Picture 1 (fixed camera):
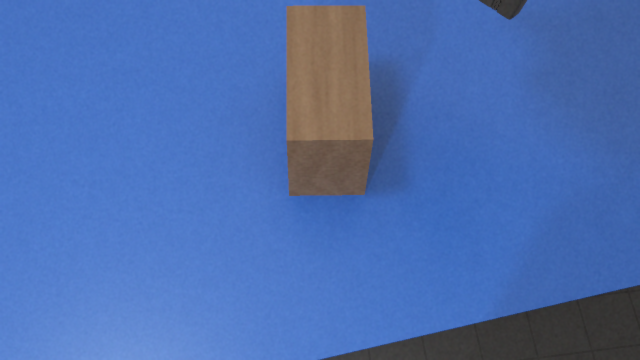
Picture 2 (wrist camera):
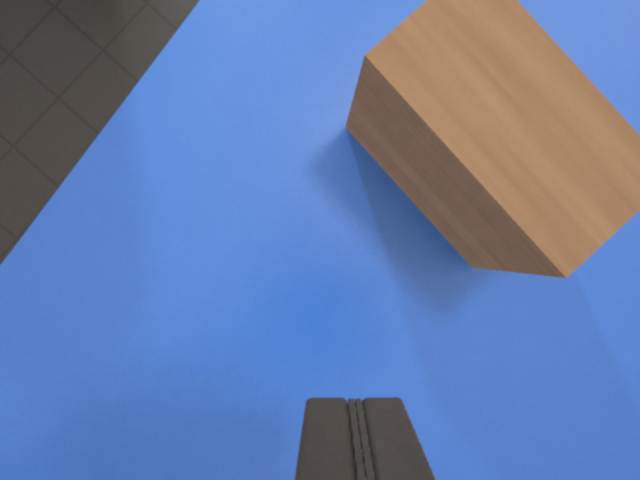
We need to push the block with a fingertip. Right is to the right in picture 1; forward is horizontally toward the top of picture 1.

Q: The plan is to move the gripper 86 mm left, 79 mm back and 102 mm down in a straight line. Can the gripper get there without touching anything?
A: No.
